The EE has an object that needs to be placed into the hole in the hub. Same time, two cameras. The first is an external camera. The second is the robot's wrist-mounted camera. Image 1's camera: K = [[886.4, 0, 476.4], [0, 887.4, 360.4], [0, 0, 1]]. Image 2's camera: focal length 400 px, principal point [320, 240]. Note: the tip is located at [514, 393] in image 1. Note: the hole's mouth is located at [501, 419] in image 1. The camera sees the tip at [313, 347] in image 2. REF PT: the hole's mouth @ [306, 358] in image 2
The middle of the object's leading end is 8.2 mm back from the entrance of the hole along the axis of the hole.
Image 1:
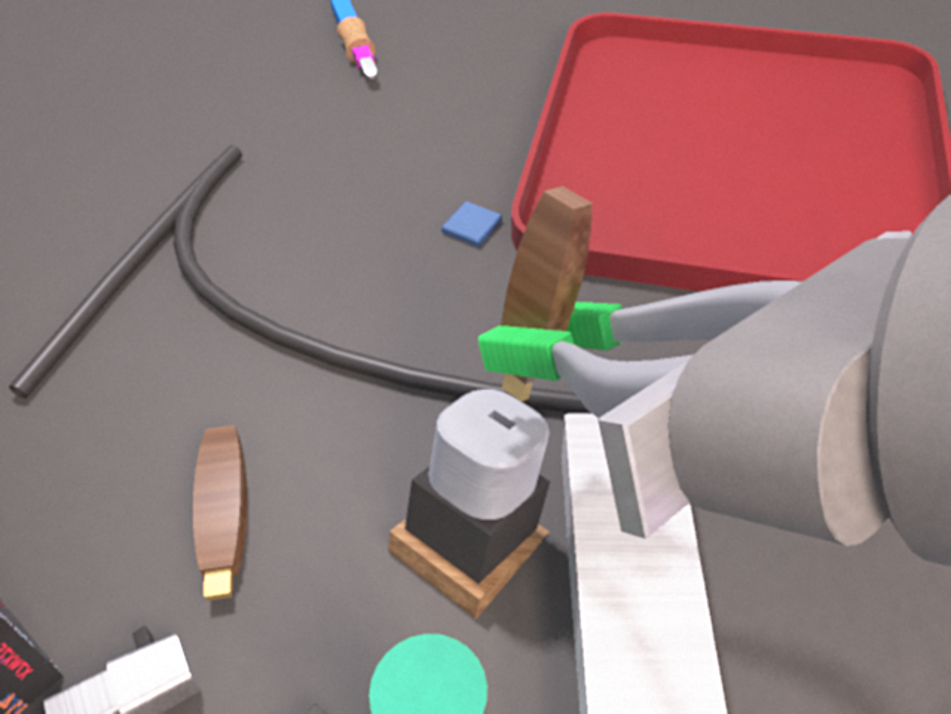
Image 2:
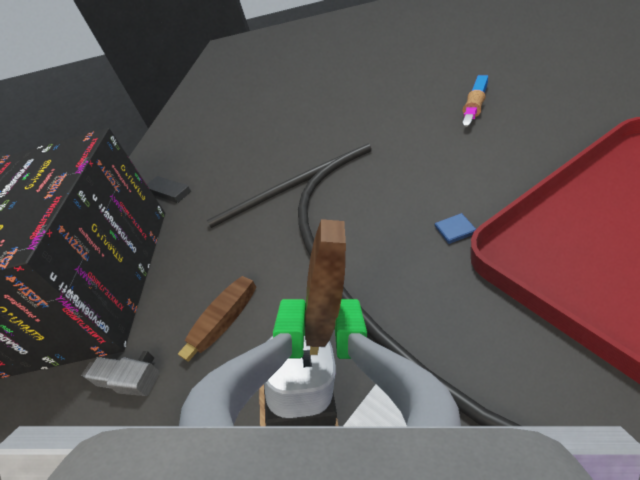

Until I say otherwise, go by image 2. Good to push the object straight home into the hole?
Not yet. Tilt the object's rear end 3° to the left, pivoting on its tip. Roll it 8° anticlockwise, as seen from its rear end. Shift the object 2.4 mm to the left. Then slide it straight in.
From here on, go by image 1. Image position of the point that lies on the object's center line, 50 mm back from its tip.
[562, 219]
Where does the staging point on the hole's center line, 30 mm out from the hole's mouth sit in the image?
[522, 327]
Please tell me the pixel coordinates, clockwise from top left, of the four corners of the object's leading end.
[501, 387], [509, 384], [528, 399], [520, 402]
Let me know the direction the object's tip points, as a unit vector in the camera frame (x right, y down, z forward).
[-0.19, 0.80, 0.57]
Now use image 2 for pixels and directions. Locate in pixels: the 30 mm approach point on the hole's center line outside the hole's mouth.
[308, 308]
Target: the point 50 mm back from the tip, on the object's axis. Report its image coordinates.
[330, 245]
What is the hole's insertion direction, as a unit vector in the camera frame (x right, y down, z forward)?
[-0.04, 0.74, 0.67]
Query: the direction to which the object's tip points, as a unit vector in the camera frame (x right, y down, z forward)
[-0.10, 0.74, 0.67]
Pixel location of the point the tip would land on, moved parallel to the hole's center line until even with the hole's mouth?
[313, 359]
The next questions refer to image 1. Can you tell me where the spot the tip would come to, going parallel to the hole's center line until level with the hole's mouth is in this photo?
[509, 417]
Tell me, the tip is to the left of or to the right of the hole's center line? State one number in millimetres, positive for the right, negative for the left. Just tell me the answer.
1.8
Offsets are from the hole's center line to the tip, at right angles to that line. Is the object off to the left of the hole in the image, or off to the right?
It's off to the right.
